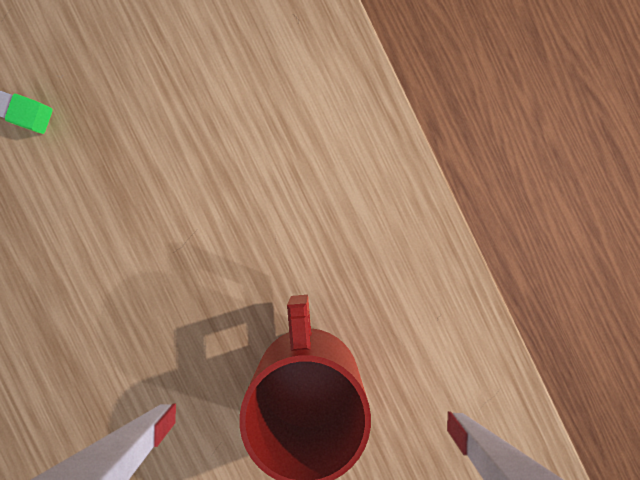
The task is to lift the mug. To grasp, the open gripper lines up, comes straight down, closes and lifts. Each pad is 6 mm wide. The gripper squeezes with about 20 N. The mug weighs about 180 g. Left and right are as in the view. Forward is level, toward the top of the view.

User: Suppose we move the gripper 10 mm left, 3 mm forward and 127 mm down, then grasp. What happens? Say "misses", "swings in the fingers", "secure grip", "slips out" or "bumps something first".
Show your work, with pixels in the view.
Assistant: Open fingertips: (226, 322) and (367, 326)
Their height above the table: 67 mm
Way in: clear.
Between the pads: nothing. They close 4 mm short of it.
Answer: misses
